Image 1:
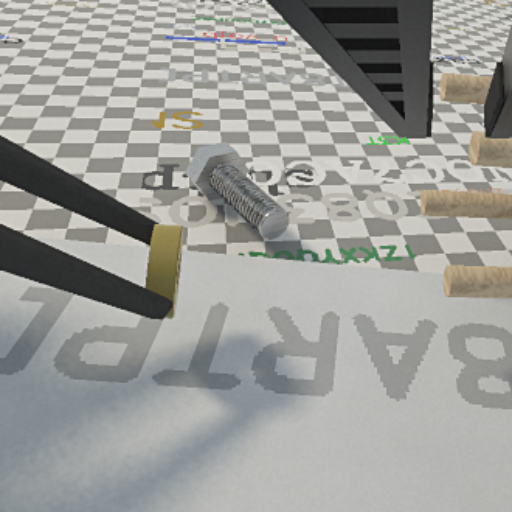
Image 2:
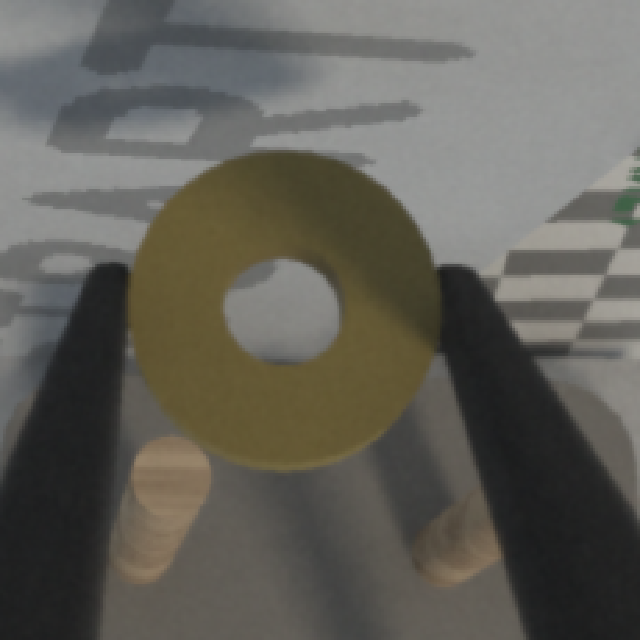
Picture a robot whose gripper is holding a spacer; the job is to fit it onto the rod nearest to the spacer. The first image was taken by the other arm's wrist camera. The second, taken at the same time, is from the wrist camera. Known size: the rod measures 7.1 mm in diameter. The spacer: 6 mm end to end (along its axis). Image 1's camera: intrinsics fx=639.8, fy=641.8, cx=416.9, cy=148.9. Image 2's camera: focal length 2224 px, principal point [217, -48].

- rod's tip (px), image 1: [447, 281]
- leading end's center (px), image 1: [178, 271]
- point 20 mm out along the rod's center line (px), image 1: [359, 279]
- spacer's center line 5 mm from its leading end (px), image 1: [153, 270]
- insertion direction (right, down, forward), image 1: [0.98, 0.06, 0.20]
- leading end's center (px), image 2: [281, 317]
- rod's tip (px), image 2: [171, 476]
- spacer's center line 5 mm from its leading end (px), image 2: [284, 305]
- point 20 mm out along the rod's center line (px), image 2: [187, 437]
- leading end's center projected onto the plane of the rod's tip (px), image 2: [208, 462]
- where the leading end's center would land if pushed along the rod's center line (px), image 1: [443, 276]
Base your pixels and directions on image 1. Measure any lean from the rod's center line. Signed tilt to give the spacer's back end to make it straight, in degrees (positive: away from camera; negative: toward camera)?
+6°
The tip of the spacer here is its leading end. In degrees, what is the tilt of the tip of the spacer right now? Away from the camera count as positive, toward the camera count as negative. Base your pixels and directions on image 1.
+6°
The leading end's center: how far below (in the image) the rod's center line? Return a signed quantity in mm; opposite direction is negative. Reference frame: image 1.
-1
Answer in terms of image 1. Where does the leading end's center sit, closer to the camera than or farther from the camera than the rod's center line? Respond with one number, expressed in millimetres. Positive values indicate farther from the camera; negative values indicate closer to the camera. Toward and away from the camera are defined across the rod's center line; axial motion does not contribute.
+3
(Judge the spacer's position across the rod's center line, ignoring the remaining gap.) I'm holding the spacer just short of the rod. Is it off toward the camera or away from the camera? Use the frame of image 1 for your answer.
It's off away from the camera.
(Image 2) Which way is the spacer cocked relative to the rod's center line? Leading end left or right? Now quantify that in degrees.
right, 4 degrees
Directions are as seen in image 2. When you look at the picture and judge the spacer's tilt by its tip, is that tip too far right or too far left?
The tip is too far right.
